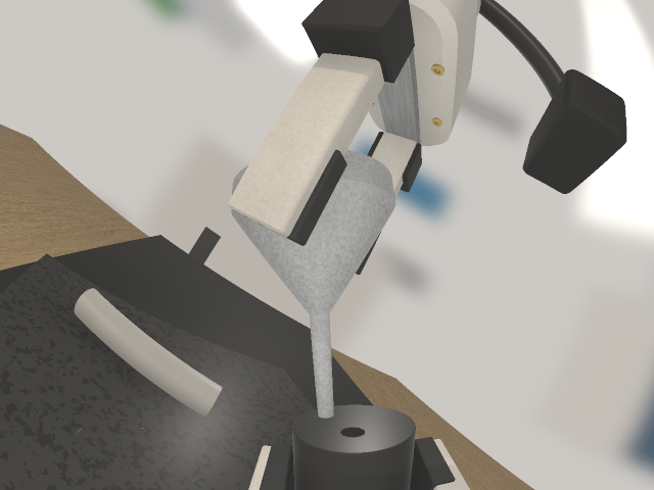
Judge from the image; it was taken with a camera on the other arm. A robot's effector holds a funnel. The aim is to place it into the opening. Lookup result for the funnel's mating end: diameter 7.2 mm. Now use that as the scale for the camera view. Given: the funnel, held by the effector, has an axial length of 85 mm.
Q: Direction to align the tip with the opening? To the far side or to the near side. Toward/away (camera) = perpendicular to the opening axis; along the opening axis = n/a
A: near side
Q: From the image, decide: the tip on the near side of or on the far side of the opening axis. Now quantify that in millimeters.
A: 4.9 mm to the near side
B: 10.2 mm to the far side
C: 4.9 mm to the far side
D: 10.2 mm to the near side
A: B
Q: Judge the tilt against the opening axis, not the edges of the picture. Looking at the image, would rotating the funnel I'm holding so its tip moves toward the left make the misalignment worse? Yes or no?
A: No
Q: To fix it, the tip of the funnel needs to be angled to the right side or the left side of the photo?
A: It needs to be angled to the left side.
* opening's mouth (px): x=352, y=432
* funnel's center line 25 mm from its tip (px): x=321, y=350
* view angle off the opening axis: 64°
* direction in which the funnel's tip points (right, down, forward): [0.06, 0.98, -0.21]
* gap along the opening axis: 2.4 mm
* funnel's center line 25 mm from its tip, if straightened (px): x=326, y=350
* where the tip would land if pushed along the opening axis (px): x=326, y=420
